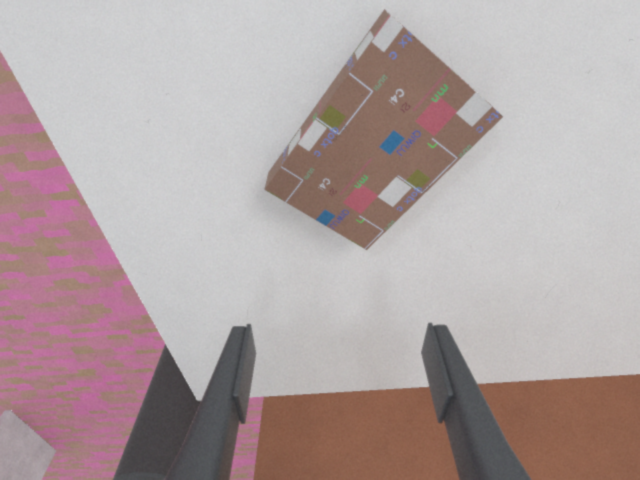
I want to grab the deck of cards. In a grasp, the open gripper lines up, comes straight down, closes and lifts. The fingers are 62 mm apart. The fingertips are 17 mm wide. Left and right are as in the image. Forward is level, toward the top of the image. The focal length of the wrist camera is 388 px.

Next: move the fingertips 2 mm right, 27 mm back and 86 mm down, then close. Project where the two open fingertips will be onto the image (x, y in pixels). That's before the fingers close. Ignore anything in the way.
(282, 248) and (389, 247)

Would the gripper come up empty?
Yes.
